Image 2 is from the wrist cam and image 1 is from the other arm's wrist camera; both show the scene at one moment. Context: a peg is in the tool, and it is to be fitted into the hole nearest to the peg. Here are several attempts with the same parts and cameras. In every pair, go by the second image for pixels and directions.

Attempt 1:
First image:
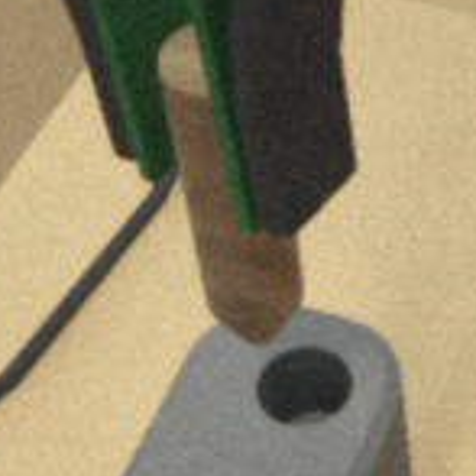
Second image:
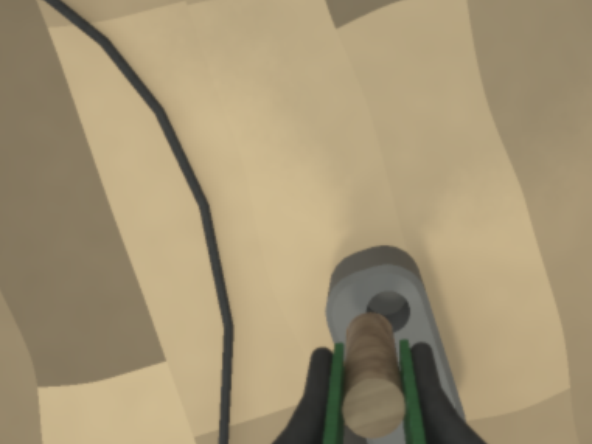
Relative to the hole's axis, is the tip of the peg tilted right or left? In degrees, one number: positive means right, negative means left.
-1
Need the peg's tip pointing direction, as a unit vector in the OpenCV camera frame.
[-0.10, -0.08, 0.99]

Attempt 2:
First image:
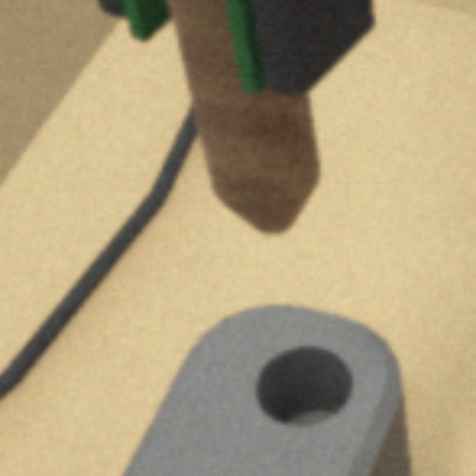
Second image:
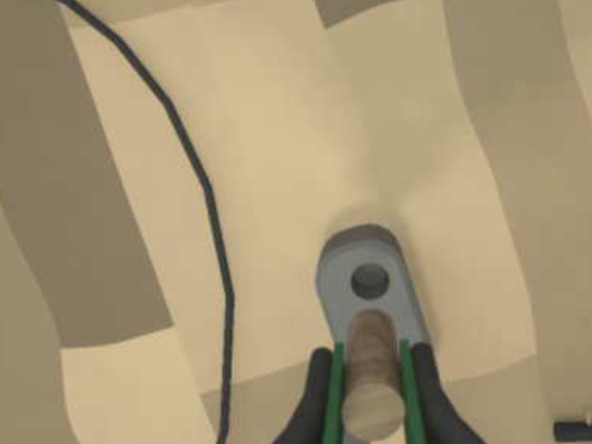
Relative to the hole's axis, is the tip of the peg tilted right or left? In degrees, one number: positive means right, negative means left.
0
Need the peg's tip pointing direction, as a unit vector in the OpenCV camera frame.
[-0.08, -0.13, 0.99]

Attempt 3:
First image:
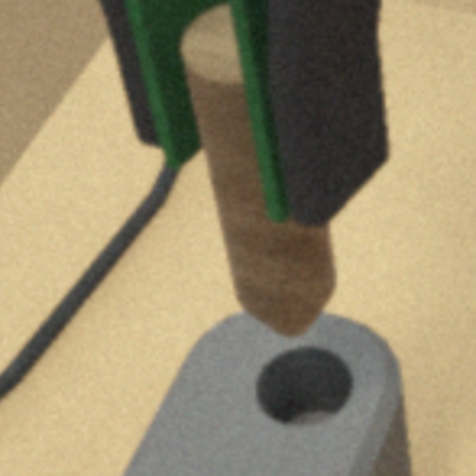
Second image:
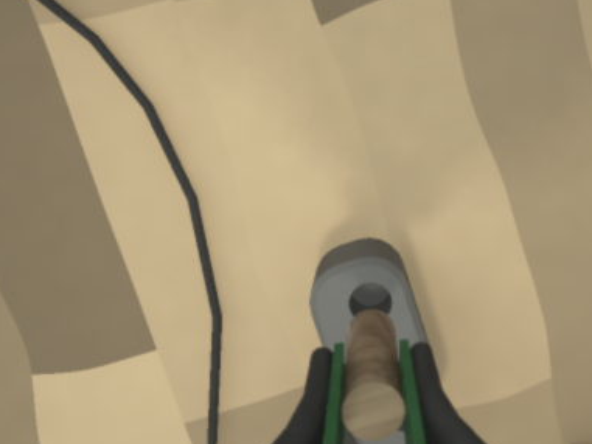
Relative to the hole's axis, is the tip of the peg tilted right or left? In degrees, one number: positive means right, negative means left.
0
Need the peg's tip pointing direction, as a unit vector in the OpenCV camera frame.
[-0.08, -0.12, 0.99]

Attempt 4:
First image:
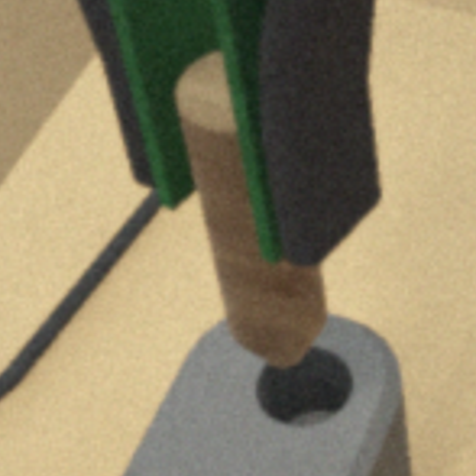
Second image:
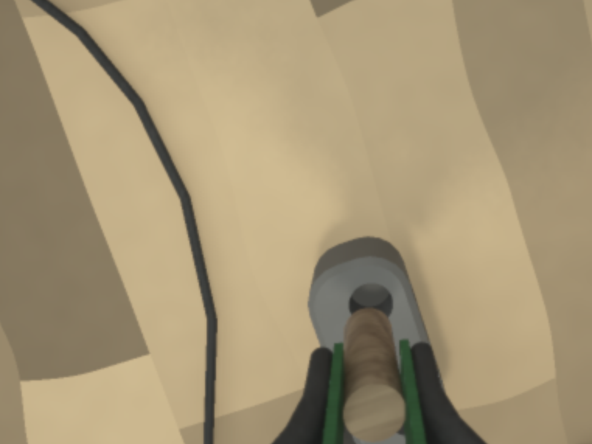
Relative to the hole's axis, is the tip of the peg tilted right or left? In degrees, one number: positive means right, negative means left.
-1
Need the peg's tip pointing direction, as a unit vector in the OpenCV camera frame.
[-0.11, -0.14, 0.98]
